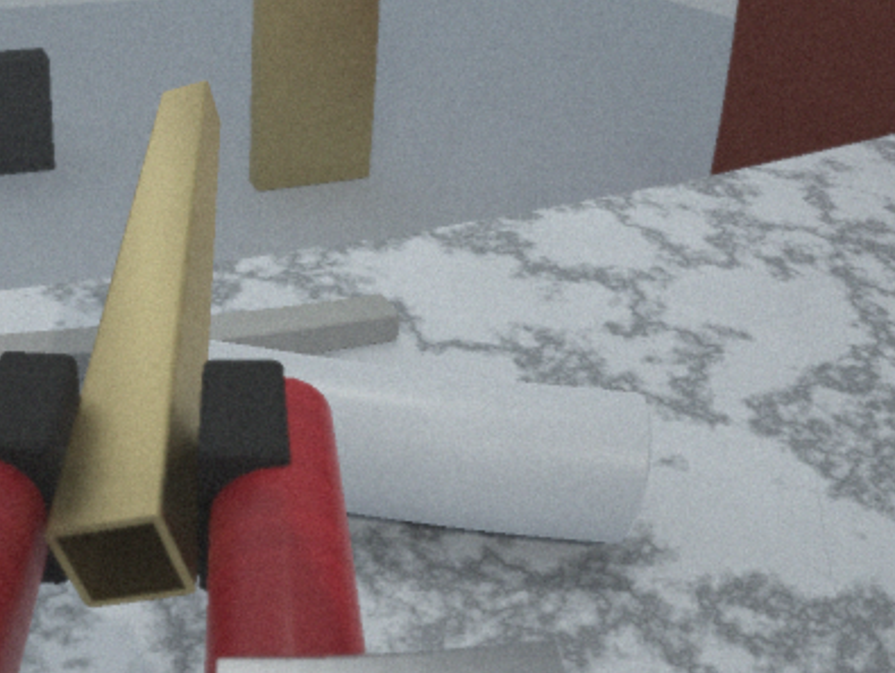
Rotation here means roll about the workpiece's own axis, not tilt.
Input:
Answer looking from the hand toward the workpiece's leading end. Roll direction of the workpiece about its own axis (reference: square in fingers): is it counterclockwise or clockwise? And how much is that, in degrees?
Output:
Counterclockwise, 17 deg

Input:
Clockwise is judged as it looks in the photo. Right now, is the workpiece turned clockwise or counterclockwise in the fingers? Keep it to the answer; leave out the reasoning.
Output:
Counterclockwise

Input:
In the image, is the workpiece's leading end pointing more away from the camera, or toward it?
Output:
Away
